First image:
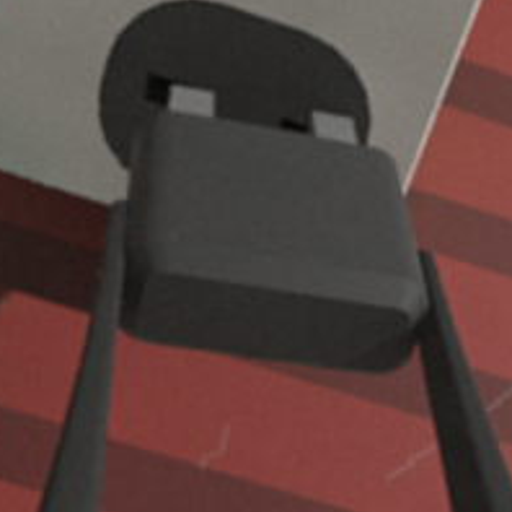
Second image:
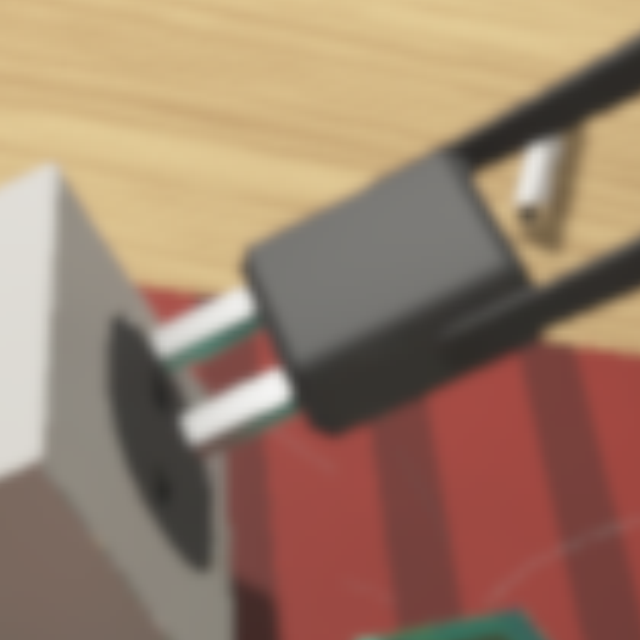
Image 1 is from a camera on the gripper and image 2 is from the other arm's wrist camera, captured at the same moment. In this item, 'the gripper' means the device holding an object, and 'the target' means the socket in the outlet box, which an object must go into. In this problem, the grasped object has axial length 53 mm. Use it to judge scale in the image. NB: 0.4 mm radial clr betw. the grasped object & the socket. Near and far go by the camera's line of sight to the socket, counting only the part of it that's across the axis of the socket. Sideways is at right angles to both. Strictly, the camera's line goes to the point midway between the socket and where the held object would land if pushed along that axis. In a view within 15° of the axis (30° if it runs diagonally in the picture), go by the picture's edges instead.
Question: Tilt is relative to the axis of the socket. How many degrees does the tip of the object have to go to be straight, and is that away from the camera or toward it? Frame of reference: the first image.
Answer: 3.1°, away from the camera

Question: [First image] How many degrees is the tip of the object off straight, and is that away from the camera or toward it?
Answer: 3.1°, toward the camera

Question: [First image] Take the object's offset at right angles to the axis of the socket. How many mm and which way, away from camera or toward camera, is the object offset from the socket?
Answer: 4.2 mm toward the camera.

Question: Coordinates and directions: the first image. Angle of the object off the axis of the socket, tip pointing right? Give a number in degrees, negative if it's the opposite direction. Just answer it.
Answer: -11.1

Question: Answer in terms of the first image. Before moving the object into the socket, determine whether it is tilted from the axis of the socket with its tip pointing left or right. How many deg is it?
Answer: Left, 11.1 degrees

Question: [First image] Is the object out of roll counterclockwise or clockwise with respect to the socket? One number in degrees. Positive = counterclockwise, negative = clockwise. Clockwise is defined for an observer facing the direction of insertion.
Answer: 3.7

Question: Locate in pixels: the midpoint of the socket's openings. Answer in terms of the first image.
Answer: (233, 117)

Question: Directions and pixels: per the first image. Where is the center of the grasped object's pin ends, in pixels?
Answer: (260, 112)

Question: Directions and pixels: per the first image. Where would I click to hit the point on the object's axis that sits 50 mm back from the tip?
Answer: (273, 308)

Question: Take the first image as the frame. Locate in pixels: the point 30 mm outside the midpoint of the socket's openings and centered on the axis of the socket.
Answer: (200, 198)

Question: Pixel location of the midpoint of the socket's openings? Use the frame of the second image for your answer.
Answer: (162, 441)

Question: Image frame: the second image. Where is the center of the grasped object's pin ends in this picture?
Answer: (173, 397)

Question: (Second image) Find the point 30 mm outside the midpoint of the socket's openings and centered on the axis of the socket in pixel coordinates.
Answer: (347, 365)

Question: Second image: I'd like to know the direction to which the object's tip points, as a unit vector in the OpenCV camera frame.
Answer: [-0.88, 0.42, 0.21]

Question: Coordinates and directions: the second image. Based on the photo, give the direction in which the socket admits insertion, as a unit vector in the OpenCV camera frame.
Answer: [-0.85, 0.34, 0.39]

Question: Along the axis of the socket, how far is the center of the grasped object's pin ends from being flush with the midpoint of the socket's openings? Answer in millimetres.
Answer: 4.0 mm

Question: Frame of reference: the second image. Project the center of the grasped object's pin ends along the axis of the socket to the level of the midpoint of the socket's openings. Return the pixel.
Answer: (150, 407)

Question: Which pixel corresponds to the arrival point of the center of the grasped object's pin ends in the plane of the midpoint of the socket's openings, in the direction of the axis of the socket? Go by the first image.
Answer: (263, 102)
